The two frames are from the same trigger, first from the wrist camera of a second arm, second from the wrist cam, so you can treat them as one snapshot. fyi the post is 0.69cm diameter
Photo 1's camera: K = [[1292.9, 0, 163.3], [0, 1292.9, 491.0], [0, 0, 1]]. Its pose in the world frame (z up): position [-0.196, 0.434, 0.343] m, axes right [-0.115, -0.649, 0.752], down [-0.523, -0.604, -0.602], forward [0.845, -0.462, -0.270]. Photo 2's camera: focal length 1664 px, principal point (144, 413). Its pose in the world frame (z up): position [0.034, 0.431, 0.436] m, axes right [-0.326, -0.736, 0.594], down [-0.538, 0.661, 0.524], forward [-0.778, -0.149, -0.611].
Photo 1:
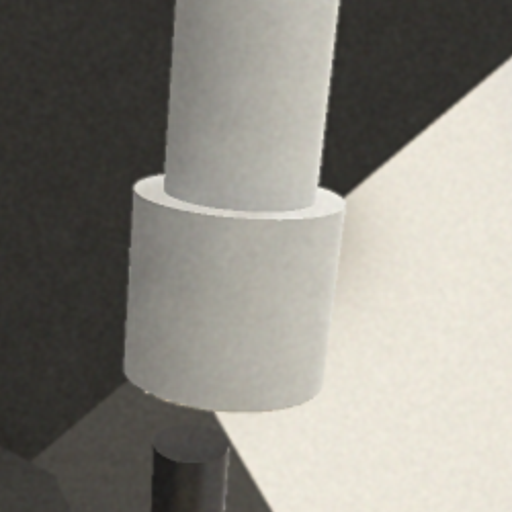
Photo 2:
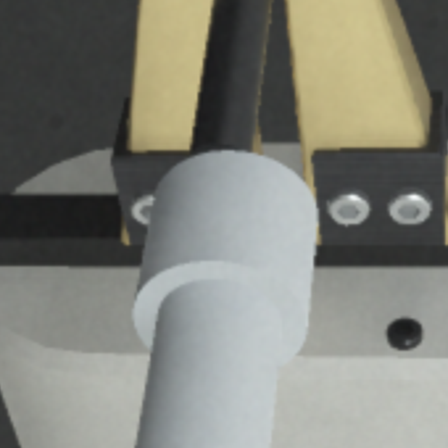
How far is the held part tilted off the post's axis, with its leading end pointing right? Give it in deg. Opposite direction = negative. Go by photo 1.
-1
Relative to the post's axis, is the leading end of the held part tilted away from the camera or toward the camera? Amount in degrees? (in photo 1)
toward, 8 degrees
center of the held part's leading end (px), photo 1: (223, 377)
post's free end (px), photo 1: (191, 443)
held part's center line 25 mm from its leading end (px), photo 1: (249, 82)
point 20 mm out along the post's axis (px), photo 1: (201, 234)
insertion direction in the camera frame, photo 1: [-0.03, 0.84, 0.54]
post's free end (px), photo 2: (219, 164)
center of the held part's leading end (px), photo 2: (235, 211)
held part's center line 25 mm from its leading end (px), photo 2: (210, 390)
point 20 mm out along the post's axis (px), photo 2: (197, 315)
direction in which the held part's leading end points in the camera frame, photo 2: [0.13, -0.77, 0.62]
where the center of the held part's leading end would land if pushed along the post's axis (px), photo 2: (241, 161)
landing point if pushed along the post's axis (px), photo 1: (218, 442)
